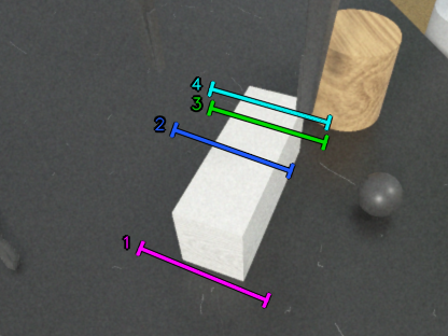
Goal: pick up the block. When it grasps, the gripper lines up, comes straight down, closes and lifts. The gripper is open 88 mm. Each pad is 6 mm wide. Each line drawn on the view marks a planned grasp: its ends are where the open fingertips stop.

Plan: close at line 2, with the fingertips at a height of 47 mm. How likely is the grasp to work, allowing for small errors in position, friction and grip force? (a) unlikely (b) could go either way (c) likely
c
